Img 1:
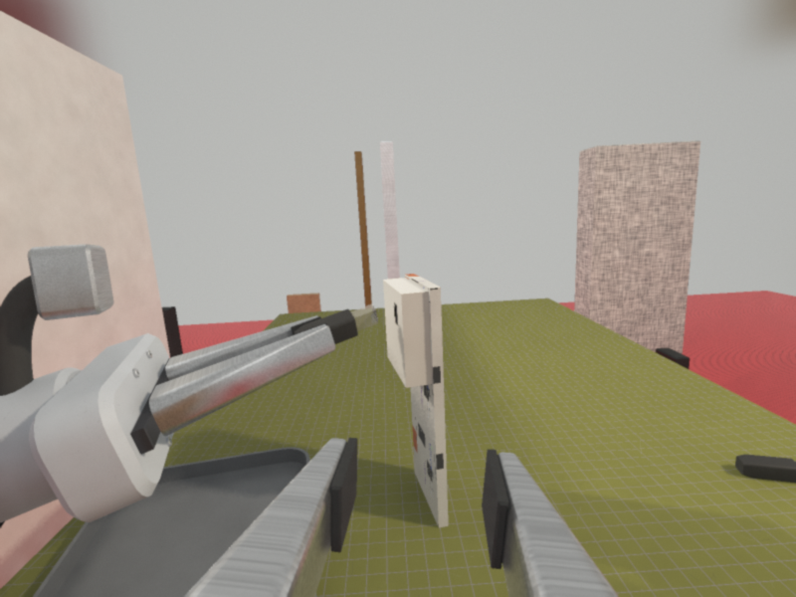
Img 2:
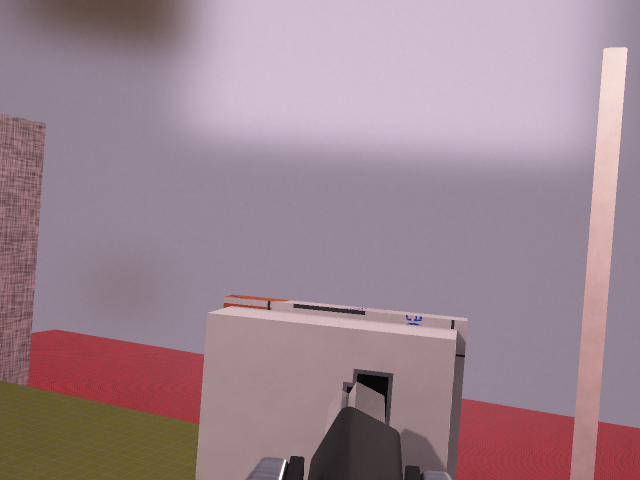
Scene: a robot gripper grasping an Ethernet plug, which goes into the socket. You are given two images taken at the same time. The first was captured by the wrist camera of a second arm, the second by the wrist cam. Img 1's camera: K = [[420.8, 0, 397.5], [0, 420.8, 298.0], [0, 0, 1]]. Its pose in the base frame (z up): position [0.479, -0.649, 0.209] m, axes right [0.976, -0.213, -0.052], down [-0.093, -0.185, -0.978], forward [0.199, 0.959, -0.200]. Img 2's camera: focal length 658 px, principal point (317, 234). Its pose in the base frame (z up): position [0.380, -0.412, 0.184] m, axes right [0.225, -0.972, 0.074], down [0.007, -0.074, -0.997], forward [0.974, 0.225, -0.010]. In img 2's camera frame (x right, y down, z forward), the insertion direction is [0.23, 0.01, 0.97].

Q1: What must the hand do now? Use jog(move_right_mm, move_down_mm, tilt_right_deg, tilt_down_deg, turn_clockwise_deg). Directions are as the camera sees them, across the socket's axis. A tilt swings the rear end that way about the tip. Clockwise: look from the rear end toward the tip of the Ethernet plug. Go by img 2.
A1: jog(1.0, 1.4, -8, -14, -25)
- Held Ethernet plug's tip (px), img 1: (375, 313)
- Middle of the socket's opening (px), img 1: (396, 314)
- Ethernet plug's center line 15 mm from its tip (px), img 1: (353, 322)
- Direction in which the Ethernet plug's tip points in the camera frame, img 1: [0.90, -0.34, 0.29]
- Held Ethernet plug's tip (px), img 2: (357, 410)
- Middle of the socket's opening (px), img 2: (371, 401)
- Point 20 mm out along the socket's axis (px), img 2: (356, 425)
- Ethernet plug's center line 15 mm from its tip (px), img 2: (355, 448)
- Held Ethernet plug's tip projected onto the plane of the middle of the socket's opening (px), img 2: (366, 395)
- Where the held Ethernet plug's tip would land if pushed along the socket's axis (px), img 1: (395, 311)
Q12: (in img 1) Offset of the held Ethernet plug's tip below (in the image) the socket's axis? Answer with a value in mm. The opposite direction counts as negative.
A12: -1.6
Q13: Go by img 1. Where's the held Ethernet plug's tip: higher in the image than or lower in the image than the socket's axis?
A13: Higher
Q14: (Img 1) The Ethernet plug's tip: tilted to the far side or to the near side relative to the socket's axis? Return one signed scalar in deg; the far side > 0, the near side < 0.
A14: 6
